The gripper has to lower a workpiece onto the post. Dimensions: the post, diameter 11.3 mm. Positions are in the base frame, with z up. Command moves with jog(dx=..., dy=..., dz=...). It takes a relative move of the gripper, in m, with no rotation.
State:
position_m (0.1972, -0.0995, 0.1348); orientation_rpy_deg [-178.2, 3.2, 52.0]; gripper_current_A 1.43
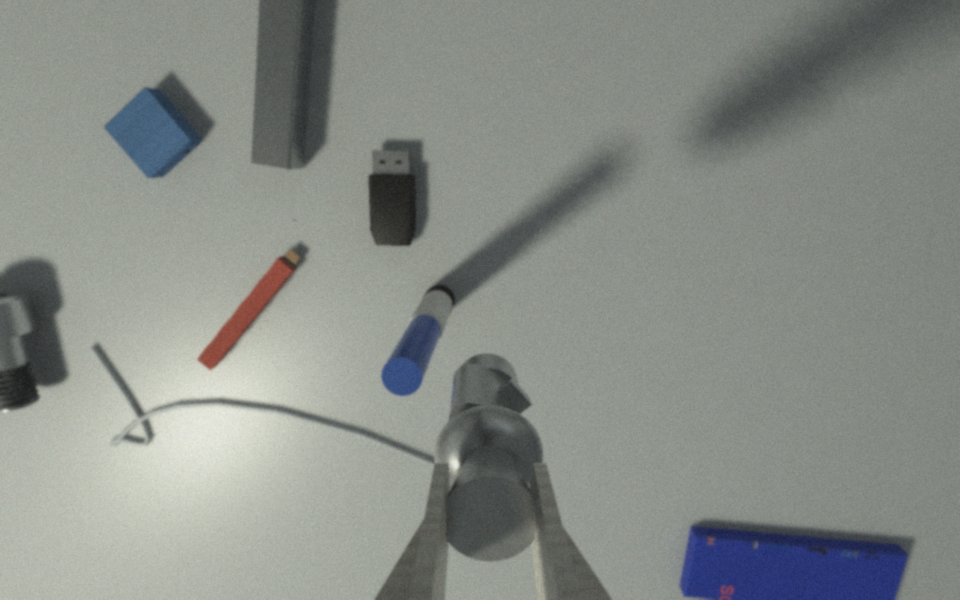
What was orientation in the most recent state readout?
[-178.2, 3.2, 52.0]

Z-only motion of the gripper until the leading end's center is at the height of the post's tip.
jog(dx=0.0000, dy=0.0000, dz=-0.0103)

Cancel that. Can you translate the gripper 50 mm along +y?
jog(dx=0.0000, dy=0.0500, dz=0.0000)
